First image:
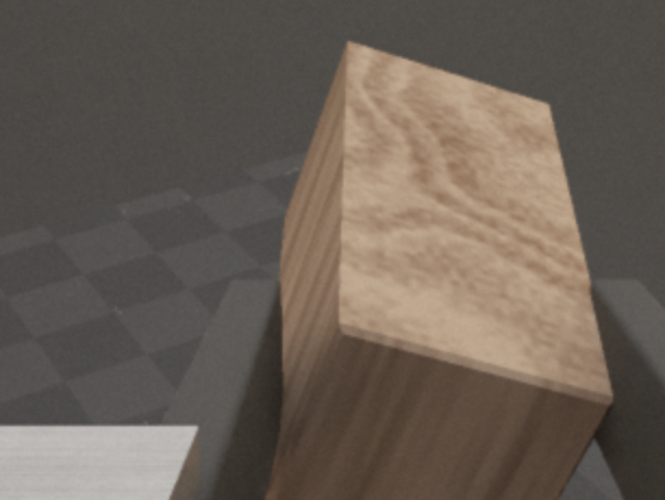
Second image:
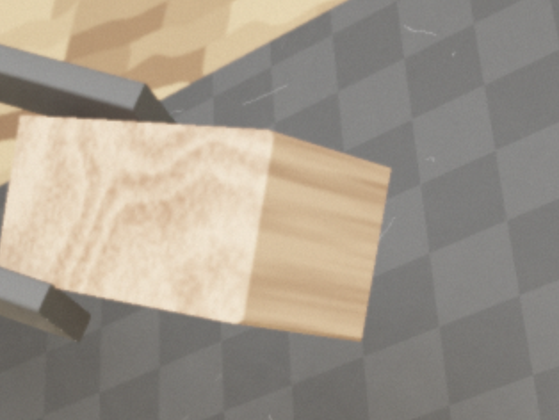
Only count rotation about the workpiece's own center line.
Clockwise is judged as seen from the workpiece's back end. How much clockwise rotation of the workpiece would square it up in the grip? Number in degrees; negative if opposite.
-19

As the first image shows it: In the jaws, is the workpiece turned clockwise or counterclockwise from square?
clockwise

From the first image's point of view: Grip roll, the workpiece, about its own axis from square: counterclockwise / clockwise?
clockwise
